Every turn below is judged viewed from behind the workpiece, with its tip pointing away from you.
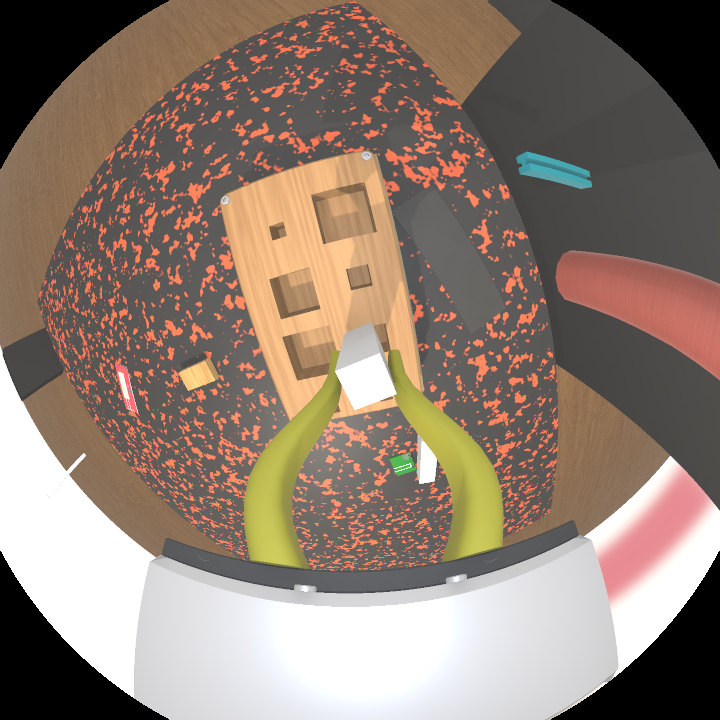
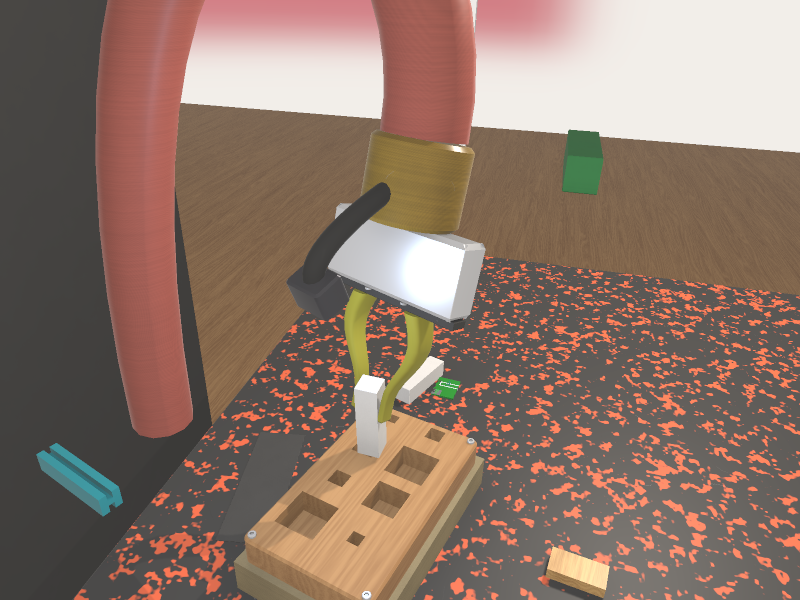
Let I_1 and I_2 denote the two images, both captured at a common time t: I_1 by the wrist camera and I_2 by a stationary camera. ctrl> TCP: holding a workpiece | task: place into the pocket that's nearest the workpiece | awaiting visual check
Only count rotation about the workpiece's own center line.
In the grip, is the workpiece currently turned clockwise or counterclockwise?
Counterclockwise

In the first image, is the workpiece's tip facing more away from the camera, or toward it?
Away

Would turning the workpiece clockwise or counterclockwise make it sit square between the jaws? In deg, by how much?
23 deg clockwise
